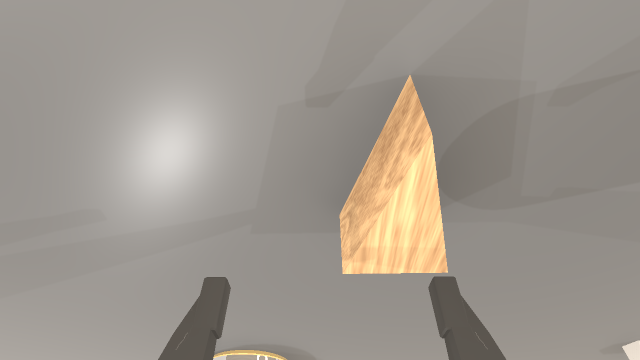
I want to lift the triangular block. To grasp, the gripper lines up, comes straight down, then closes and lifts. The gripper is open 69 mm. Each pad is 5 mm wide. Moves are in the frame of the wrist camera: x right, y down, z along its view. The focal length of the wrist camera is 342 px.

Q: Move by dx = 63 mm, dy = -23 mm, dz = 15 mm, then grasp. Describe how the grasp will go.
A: A finger hits the triangular block on the way in.

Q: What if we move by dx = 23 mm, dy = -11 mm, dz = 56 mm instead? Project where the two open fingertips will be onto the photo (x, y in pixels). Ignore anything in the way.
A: (303, 228) and (438, 227)

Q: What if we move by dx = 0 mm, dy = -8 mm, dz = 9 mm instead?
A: (236, 253) and (421, 253)

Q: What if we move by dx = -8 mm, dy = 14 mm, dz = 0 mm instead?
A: (205, 321) and (405, 321)

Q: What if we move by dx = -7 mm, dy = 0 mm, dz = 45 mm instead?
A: (240, 254) and (385, 253)
